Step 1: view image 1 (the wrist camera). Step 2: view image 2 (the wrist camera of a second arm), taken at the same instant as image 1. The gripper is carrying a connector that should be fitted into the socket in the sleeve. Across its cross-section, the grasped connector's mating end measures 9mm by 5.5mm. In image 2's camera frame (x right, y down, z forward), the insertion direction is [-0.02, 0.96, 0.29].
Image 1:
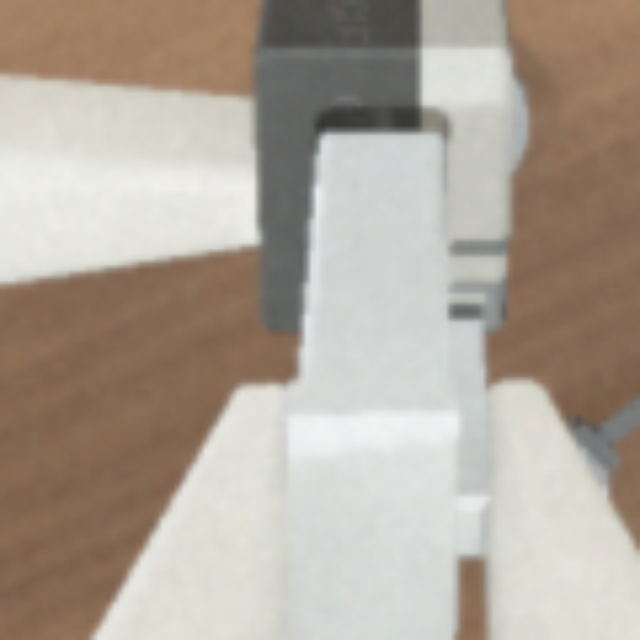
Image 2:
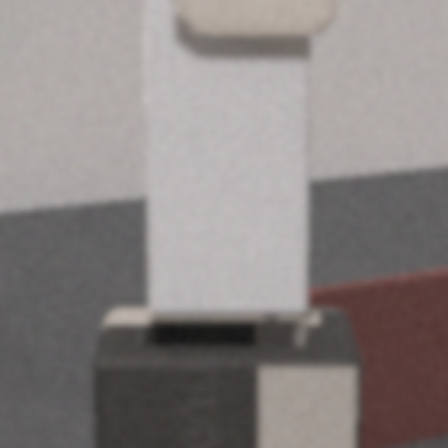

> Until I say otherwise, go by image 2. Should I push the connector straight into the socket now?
Yes. It's lined up and straight, so push it straight in.
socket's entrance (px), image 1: x=383, y=199
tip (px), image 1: x=382, y=218
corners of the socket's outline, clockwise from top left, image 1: x=315, y=107, x=449, y=107, x=447, y=287, x=318, y=288
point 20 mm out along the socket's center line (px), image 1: x=378, y=464
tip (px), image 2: x=228, y=304
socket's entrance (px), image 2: x=228, y=331
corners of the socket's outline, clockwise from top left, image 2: x=149, y=318, x=305, y=318, x=311, y=346, x=144, y=346
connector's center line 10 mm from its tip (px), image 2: x=227, y=133
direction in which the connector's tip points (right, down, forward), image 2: [-0.02, 0.96, 0.29]
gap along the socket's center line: 1.7 mm
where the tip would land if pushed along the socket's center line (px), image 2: x=228, y=331
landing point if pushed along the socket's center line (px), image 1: x=383, y=199
